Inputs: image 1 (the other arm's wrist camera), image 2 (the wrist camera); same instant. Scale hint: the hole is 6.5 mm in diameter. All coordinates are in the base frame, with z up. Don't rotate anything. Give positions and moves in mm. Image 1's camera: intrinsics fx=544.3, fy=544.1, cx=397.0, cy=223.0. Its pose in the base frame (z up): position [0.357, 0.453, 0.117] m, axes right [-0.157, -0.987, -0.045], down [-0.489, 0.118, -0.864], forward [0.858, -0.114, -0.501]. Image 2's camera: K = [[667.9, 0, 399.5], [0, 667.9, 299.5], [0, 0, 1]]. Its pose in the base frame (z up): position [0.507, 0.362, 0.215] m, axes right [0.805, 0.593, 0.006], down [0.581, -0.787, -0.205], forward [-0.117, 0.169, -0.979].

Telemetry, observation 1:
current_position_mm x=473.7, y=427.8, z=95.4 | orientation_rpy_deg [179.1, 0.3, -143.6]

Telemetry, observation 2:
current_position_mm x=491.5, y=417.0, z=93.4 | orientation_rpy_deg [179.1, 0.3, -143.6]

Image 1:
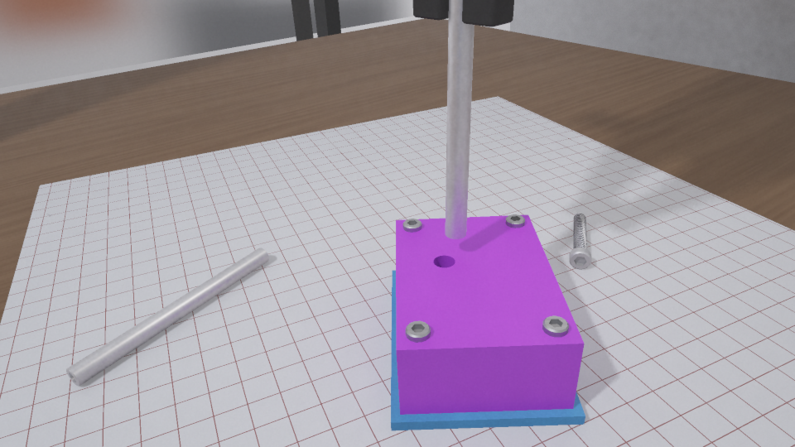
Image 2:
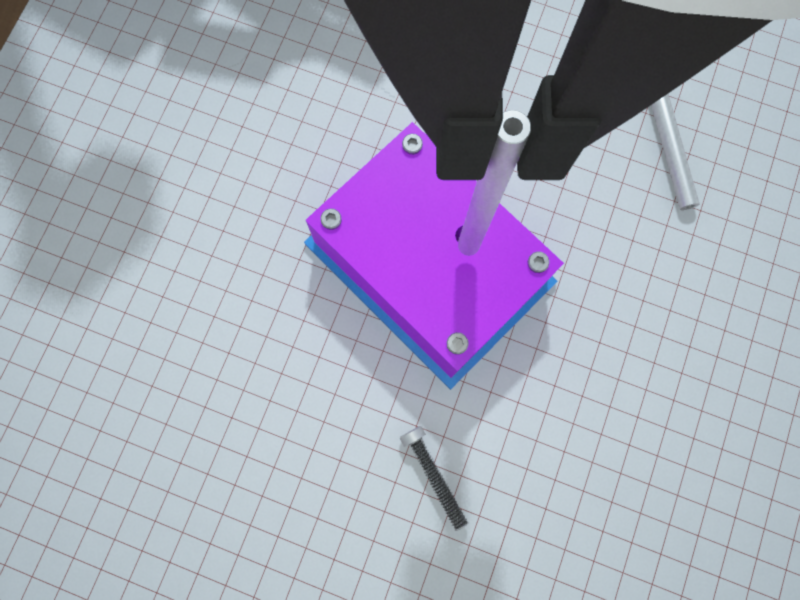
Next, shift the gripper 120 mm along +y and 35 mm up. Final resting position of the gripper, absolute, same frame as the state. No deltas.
x=491.5, y=537.0, z=128.4
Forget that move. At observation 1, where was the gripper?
x=473.7, y=427.8, z=95.4
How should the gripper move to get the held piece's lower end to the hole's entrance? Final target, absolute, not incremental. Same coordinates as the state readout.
x=488.6, y=421.2, z=86.0
